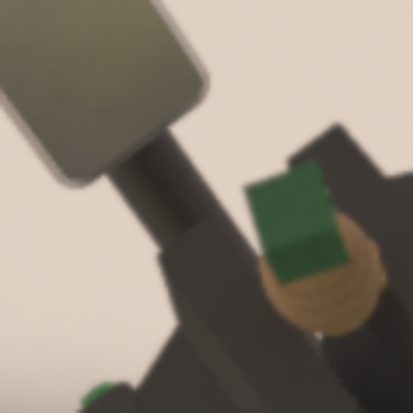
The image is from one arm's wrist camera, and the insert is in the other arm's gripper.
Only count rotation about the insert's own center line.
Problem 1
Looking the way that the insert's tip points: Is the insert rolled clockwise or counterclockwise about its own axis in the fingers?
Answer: Counterclockwise
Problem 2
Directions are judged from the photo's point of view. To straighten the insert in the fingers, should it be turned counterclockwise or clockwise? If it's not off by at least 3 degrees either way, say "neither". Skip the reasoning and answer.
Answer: Counterclockwise
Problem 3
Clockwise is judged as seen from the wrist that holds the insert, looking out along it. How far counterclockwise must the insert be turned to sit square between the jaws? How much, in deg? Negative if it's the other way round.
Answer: -20
